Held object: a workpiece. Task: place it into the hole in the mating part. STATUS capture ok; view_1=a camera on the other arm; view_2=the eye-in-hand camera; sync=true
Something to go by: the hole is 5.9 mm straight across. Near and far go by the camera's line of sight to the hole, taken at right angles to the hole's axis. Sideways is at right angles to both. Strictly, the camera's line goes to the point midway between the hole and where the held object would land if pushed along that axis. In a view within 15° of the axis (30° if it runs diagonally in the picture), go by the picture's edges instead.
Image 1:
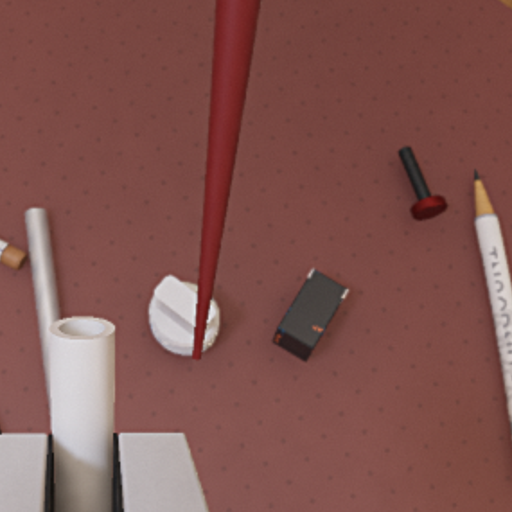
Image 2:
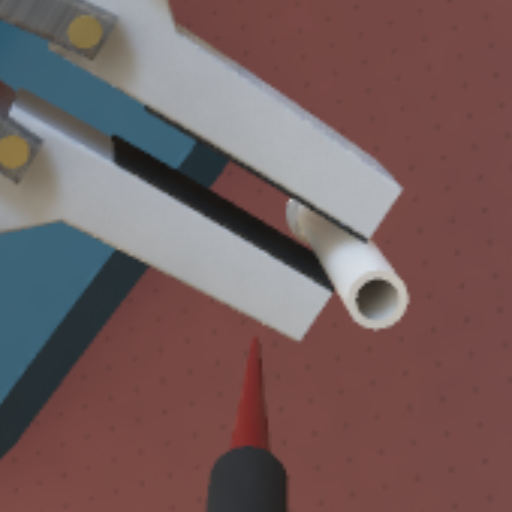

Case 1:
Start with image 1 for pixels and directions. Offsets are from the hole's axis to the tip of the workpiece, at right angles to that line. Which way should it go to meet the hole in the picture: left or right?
Left
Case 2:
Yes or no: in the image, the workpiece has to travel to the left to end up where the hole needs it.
Yes
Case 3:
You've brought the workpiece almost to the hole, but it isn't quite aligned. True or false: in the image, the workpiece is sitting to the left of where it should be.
False
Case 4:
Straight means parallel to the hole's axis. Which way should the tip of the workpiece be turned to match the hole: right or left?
Right
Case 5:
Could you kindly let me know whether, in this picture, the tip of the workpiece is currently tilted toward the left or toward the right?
The tip is tilted toward the left.
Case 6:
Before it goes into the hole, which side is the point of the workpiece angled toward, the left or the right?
It's angled toward the left.
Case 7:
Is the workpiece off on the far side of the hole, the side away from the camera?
No
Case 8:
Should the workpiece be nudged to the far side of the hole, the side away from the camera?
Yes
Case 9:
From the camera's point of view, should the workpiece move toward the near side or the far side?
Toward the far side.
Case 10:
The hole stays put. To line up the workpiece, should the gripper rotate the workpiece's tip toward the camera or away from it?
Rotate the tip 6° toward the camera.
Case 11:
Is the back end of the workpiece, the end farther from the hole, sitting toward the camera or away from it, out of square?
Toward the camera
